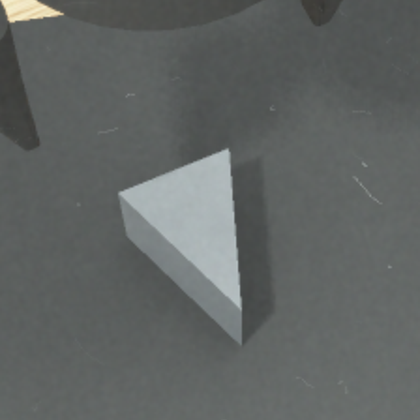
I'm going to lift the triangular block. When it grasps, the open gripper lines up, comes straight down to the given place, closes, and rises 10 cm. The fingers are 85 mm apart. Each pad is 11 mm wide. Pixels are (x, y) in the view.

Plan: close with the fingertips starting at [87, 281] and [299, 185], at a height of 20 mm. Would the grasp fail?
No.
